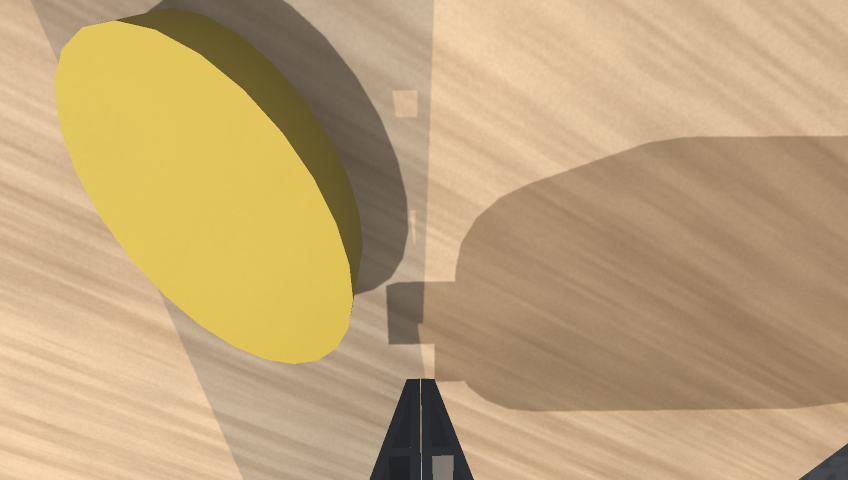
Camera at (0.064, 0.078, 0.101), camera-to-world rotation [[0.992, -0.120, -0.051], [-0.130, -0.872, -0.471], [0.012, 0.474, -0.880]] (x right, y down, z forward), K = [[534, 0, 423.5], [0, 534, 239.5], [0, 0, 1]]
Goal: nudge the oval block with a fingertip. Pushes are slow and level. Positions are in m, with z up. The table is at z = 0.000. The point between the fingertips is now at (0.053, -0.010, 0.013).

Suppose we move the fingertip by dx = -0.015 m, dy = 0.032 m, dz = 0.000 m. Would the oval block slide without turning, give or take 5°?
Yes.

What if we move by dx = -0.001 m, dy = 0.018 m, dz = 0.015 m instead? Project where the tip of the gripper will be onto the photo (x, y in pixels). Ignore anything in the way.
(404, 391)

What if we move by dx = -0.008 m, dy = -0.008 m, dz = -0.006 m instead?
(390, 413)

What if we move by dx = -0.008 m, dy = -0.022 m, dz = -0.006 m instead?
(399, 451)
